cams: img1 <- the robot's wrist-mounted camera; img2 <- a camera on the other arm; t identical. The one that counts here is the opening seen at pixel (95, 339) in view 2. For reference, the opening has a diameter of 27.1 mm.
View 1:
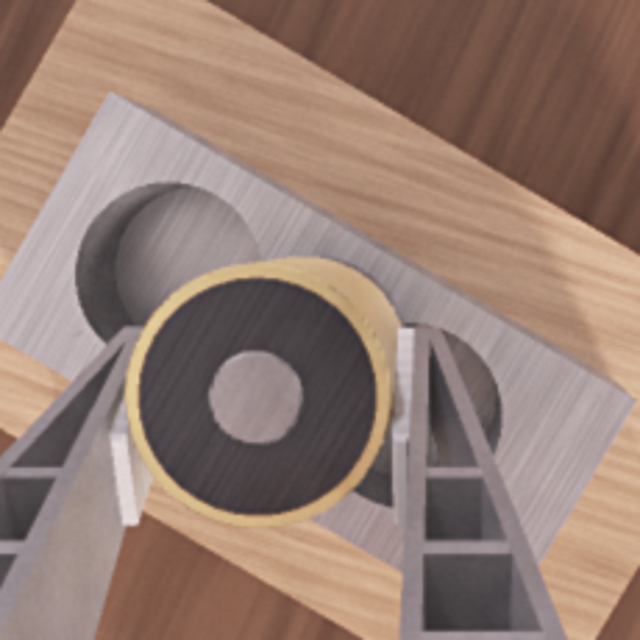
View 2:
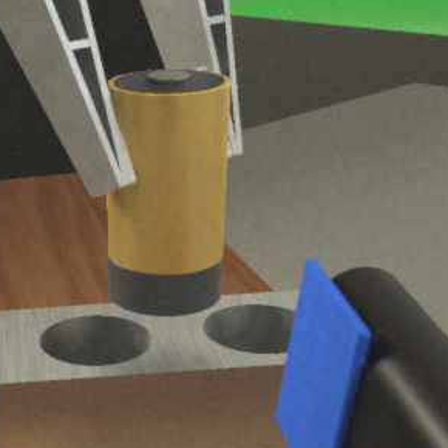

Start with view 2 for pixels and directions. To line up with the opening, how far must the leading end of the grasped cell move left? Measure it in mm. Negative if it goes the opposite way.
+16.4

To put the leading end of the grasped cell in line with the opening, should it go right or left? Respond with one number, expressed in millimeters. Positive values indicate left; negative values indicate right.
+16.4

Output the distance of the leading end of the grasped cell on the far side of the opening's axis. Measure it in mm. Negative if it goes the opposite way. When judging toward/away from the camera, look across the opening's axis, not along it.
-0.3
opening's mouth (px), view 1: (408, 416)
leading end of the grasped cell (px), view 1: (313, 351)
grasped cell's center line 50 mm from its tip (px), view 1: (257, 397)
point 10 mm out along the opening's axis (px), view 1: (406, 426)
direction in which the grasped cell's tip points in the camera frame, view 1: [0.01, -0.03, 1.00]
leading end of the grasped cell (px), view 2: (163, 293)
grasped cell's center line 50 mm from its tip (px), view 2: (168, 80)
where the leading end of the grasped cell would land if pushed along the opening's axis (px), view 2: (163, 339)
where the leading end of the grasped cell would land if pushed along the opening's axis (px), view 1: (321, 343)

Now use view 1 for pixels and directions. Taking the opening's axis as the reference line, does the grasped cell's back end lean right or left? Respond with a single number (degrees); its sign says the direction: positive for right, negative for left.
0
